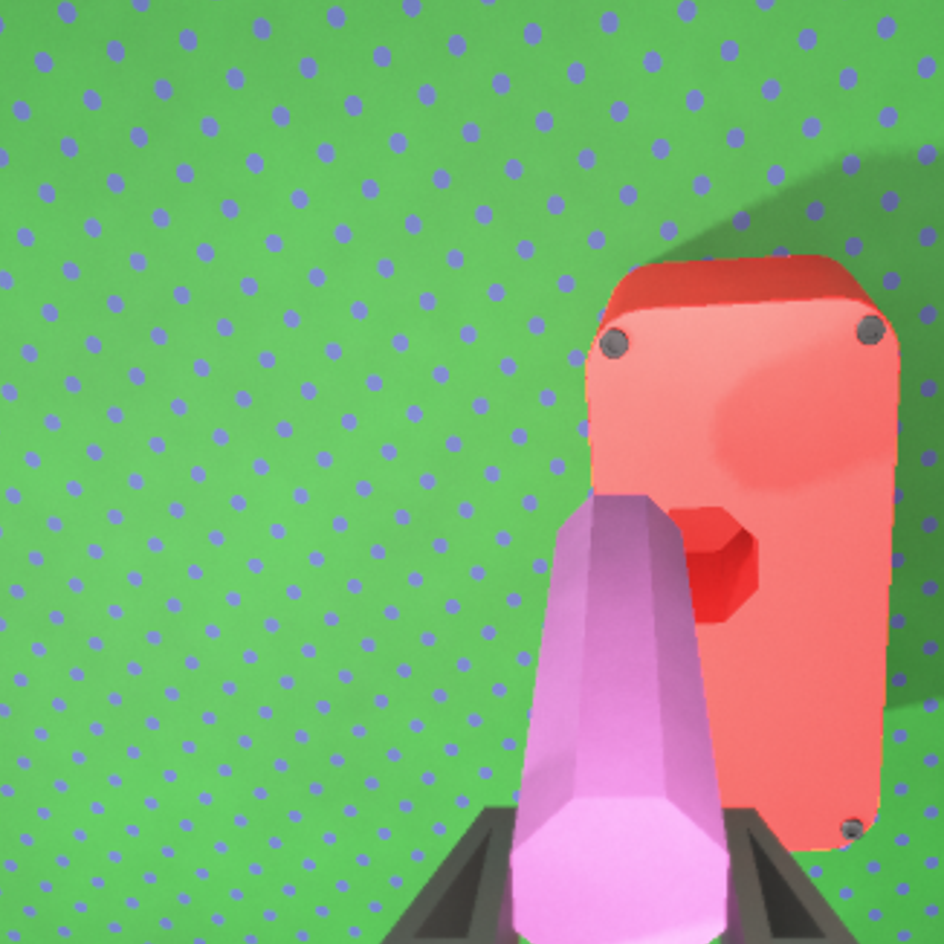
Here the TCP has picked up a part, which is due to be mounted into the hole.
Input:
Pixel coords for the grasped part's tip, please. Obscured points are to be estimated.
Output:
(619, 554)

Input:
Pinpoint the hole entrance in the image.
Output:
(698, 567)

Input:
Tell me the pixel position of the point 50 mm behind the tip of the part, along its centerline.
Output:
(619, 673)

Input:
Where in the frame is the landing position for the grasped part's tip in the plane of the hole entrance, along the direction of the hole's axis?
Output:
(629, 492)

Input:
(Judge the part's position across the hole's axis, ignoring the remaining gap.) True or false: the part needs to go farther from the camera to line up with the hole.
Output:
True

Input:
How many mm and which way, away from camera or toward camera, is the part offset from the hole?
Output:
13.3 mm toward the camera.

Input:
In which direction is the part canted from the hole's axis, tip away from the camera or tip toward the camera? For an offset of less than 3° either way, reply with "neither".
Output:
neither
